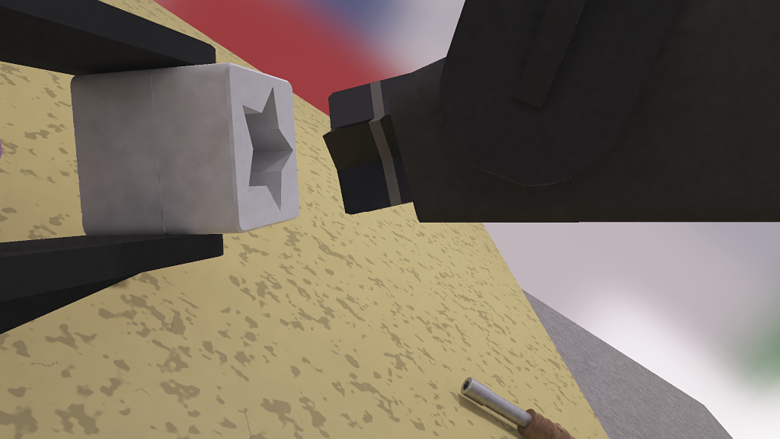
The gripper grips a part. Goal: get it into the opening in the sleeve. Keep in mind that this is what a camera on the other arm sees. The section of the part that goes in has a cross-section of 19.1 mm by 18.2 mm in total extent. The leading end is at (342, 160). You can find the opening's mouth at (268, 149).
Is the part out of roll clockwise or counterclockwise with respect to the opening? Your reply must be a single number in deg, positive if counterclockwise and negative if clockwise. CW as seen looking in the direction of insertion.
16

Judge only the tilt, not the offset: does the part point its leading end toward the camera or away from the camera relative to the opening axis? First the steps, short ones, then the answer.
If it were straight, the part would be seen about 74° from end-on
It's seen about 78° from end-on
Its rear end leans 78 - 74 = 4° away from the camera, so its leading end points toward the camera
Answer: toward

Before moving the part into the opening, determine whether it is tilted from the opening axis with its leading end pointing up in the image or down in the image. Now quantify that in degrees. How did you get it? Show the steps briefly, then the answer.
Leading end at (342, 160)
50 mm back along its center line: (694, 77)
If it were straight, that would be at (709, 142)
The difference has a component of 67.8 px up in the image
At about 7.61 px/mm, that's 67.8 / 7.61 = 8.9 mm
Its rear end leans asin(8.9 / 50) = 10° that way, so its leading end points down in the image
Answer: down, 10 degrees
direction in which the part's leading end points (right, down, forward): [-0.97, 0.21, 0.15]
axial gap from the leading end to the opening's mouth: 11.4 mm
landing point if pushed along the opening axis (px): (269, 164)
